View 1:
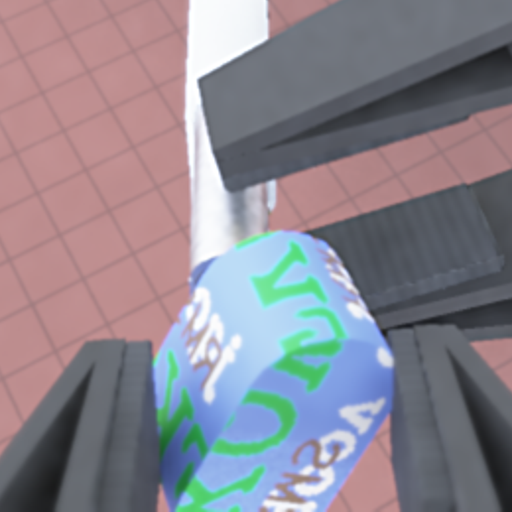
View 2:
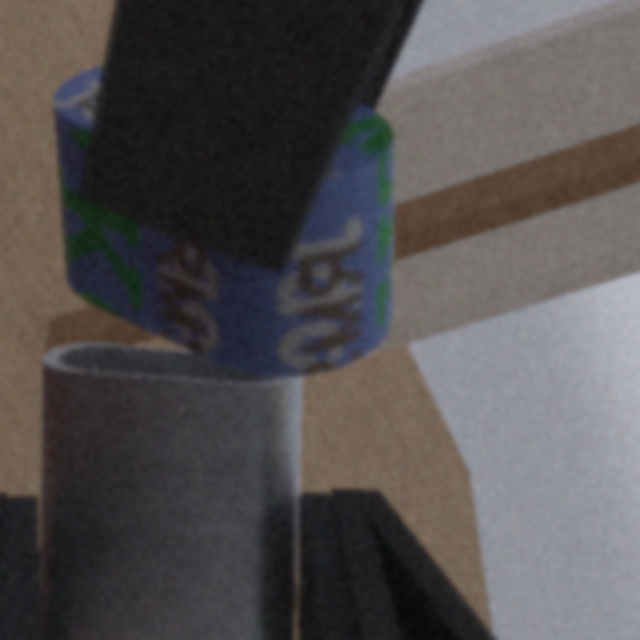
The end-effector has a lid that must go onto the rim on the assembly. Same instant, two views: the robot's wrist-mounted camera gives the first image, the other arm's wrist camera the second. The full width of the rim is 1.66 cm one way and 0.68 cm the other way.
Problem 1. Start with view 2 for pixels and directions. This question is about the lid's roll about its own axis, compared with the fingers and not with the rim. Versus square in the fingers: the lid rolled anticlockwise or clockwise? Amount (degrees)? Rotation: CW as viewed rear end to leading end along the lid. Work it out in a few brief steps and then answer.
Across its leading end, its midline runs from x=97, y=244 to x=367, y=357
Square in the fingers, that would run from x=51, y=284 to x=403, y=310
So it's rolled about 31° clockwise
Final answer: 31° clockwise
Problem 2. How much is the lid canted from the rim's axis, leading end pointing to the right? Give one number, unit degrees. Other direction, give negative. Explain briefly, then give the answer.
Leading end at x=223, y=297
10 mm back along its center line: x=219, y=150
If it were straight, that would be at x=227, y=138
The difference has a component of 8.6 px to the left
At about 16.52 px/mm, that's 8.6 / 16.52 = 0.5 mm
Its rear end leans asin(0.5 / 10) = 3° that way, so its leading end points to the right
Final answer: 3
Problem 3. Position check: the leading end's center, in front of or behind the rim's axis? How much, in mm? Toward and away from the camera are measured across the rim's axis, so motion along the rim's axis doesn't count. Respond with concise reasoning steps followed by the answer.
View 2: leading end at x=223, y=297, rim at x=171, y=363
View 1: leading end at x=238, y=338, rim at x=233, y=327
Let g be the gap along the axis, d the offset away from view 2's camera, and s the offset to the right in view 2
s ≈ 3.1 mm
In view 2 it looks 4.1 mm out along the axis: 0.96 g + 0.27 d = 4.1
In view 1 it looks 0.4 mm across the axis (right is positive): -0.97 d - 0.24 s = 0.4
Solving: g = 4.6 mm, d = -1.2 mm
Final answer: 1.2 mm in front
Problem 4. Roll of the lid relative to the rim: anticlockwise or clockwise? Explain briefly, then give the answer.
Across its leading end, its midline runs from x=97, y=244 to x=367, y=357
Matched to the rim, that would run from x=50, y=284 to x=403, y=310
So it's rolled about 31° clockwise
Final answer: clockwise
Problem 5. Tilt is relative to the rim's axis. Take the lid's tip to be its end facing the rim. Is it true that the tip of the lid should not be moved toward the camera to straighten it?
No
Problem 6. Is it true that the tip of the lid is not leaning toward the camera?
Yes
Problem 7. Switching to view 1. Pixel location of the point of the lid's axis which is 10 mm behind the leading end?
x=276, y=429
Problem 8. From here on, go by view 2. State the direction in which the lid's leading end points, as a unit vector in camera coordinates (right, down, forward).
[0.04, 0.92, 0.40]
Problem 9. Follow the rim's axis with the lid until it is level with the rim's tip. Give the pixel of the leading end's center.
x=221, y=370
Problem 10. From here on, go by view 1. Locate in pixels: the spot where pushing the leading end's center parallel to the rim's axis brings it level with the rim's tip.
x=237, y=298
